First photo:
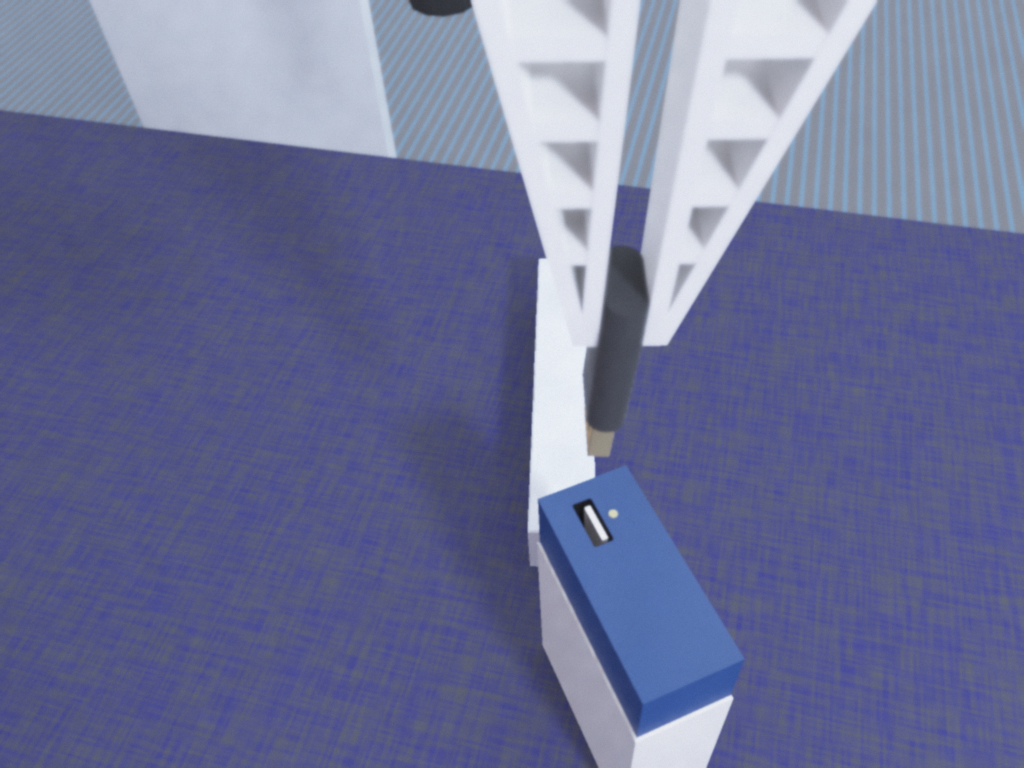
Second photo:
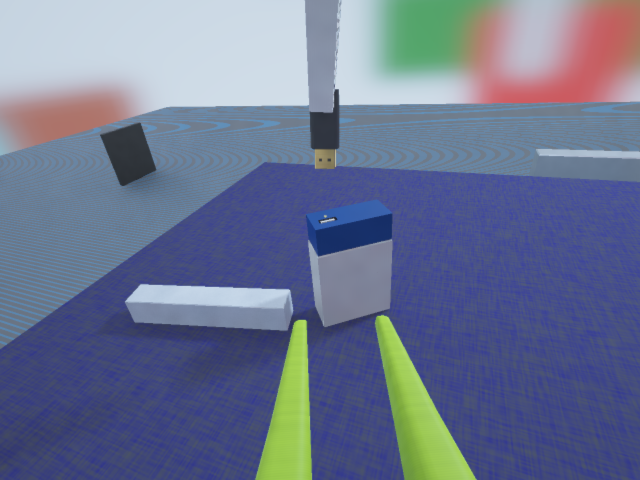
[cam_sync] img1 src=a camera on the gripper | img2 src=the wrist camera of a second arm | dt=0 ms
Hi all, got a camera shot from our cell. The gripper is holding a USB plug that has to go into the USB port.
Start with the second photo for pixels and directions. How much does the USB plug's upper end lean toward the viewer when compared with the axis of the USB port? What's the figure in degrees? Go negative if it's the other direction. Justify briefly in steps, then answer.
If it were straight, the USB plug would be seen about 70° from end-on
It's seen about 74° from end-on
Its upper end leans 74 - 70 = 4° away from the viewer, so its tip points toward the viewer
Final answer: -4
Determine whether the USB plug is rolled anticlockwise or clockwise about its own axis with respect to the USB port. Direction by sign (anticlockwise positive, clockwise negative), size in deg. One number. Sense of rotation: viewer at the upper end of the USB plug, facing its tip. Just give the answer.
-22
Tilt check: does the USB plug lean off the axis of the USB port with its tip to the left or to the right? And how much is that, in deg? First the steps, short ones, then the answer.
Tip at (325, 168)
30 mm back along its center line: (324, 116)
If it were straight, that would be at (321, 117)
The difference has a component of 3.1 px to the right
At about 1.76 px/mm, that's 3.1 / 1.76 = 1.8 mm
Its upper end leans asin(1.8 / 30) = 3° that way, so its tip points to the left
Final answer: left, 3°
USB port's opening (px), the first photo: (592, 522)
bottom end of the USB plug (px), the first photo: (596, 432)
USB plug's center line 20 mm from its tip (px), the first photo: (607, 371)
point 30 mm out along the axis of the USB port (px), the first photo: (595, 447)
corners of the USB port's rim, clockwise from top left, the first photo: (571, 505), (590, 497), (614, 539), (594, 547)
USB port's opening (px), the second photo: (327, 220)
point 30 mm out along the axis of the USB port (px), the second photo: (324, 177)
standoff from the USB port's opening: 36.3 mm
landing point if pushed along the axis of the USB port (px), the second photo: (329, 220)
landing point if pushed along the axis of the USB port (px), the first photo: (592, 525)
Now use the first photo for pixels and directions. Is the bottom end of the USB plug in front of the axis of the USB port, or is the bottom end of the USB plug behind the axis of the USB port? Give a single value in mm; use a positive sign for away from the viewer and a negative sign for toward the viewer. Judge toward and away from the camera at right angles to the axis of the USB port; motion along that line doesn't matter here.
-0.8
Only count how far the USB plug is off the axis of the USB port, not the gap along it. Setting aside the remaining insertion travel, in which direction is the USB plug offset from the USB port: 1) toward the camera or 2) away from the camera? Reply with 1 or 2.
1
